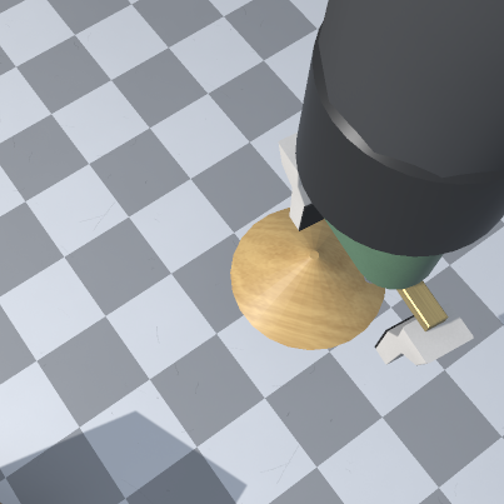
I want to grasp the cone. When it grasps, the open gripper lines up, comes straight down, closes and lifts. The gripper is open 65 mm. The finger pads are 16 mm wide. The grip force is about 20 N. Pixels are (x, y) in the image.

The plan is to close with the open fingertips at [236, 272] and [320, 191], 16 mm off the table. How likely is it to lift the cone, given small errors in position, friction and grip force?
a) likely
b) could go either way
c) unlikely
c
